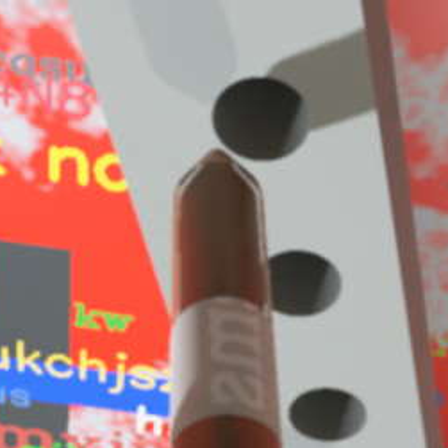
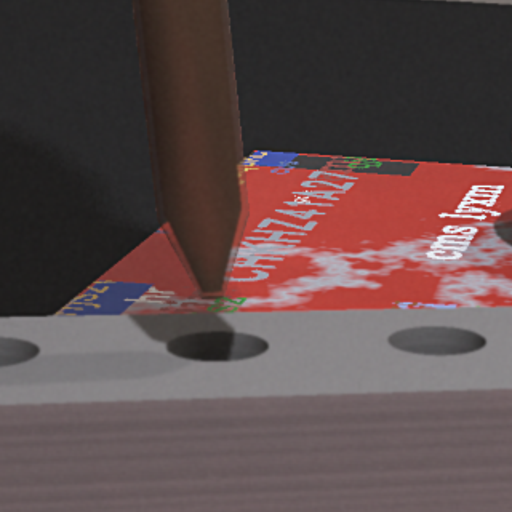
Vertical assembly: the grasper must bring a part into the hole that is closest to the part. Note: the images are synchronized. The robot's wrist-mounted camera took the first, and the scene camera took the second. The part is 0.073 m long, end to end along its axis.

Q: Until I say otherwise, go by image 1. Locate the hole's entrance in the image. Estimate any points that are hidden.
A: [261, 120]
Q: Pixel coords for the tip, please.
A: [216, 157]
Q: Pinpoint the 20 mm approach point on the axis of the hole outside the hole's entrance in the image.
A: [249, 219]
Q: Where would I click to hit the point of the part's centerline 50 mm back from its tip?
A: [225, 427]
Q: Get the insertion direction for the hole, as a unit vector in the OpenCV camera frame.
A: [0.08, -0.78, 0.62]
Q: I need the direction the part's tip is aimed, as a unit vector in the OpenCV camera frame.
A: [-0.03, -0.72, 0.69]
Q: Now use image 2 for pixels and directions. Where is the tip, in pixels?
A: [212, 297]
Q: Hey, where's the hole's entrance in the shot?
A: [217, 346]
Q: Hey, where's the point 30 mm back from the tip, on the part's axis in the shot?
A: [184, 45]
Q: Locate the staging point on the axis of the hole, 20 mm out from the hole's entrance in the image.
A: [212, 189]
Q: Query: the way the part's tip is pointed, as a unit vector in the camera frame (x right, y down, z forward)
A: [0.04, 0.95, 0.30]
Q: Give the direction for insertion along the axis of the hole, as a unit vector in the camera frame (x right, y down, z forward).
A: [-0.05, 0.92, 0.40]
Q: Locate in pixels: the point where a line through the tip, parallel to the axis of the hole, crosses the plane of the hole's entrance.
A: [214, 358]
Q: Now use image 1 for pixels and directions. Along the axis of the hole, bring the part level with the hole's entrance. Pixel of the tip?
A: [222, 121]
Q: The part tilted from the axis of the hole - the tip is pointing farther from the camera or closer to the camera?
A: farther
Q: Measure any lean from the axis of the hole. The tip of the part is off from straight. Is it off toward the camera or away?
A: away
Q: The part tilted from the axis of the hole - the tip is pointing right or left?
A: left
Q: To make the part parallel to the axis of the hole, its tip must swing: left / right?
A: right
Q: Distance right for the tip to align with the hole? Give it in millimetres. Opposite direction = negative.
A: 4.9
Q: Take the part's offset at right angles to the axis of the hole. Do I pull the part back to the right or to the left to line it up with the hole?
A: right
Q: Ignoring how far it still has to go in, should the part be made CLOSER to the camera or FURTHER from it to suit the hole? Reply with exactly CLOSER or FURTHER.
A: CLOSER
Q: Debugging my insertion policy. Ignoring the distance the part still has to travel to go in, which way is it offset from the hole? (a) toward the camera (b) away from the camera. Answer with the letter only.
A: b
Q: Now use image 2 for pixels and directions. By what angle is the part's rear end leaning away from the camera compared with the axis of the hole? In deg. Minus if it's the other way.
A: 7
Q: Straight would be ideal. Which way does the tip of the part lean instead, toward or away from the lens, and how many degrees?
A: Toward the lens, 7°
